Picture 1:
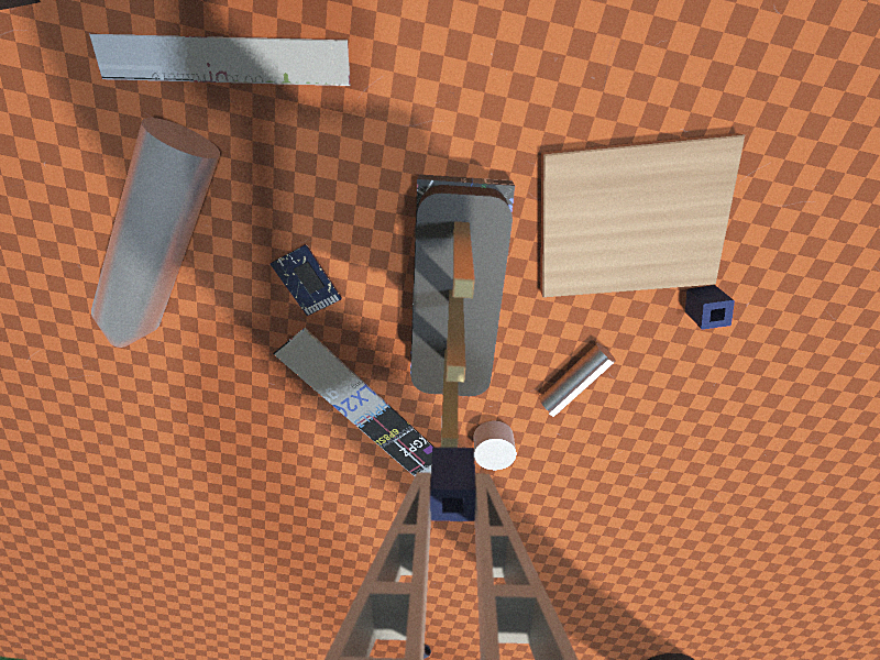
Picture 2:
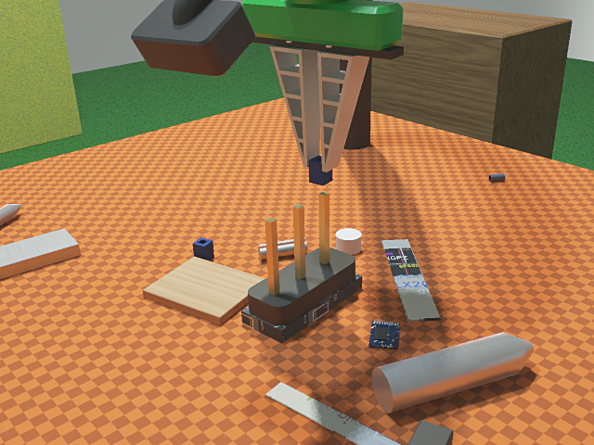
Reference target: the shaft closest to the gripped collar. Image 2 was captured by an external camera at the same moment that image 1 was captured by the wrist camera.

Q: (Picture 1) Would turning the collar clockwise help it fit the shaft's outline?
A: Yes.

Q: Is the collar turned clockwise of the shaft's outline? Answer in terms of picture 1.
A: No.

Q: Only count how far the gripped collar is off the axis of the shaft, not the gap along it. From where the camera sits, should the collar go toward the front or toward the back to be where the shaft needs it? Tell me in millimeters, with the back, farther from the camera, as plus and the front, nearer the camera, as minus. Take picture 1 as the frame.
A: +2 mm

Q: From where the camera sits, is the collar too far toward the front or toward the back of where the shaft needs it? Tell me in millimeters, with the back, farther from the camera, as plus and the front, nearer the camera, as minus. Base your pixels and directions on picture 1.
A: -2 mm

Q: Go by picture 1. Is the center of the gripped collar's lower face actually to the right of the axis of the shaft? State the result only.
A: Yes
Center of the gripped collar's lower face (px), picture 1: (453, 462)
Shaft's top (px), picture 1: (449, 445)
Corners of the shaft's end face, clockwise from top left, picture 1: (442, 439), (457, 440), (456, 451), (441, 450)
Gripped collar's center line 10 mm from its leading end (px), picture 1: (453, 484)
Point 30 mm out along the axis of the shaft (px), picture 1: (448, 514)
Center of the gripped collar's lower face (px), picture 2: (320, 181)
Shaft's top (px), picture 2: (323, 193)
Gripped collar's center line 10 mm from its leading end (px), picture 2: (320, 169)
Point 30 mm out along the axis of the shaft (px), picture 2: (323, 156)
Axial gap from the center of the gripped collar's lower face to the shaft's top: 10 mm
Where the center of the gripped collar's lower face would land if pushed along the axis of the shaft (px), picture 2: (321, 193)
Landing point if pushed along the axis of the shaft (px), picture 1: (453, 441)
